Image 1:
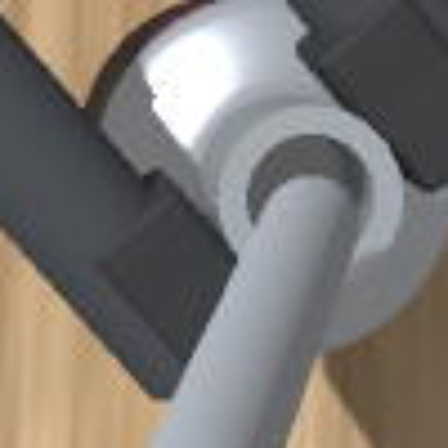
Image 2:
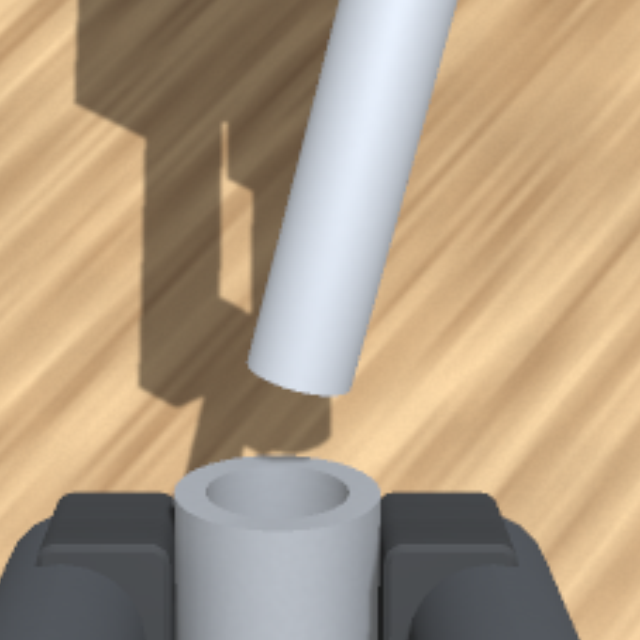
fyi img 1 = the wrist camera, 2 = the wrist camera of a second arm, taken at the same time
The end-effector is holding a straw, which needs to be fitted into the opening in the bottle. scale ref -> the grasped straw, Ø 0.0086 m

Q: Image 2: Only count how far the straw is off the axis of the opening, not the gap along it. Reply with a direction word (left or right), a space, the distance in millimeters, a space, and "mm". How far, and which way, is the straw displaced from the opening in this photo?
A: right 1.7 mm
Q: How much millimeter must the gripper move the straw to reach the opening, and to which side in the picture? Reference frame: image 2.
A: 1.7 mm to the left
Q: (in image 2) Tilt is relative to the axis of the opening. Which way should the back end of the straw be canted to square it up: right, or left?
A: It should be canted left.
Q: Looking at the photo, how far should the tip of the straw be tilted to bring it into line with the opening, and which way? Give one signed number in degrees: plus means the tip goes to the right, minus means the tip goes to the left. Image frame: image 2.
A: 13.7°
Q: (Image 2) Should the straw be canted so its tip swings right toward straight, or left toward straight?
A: Right
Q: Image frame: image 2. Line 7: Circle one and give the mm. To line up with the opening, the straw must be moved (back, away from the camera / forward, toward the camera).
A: Forward, toward the camera, 0.7 mm
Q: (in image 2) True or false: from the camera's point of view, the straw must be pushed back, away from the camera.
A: False
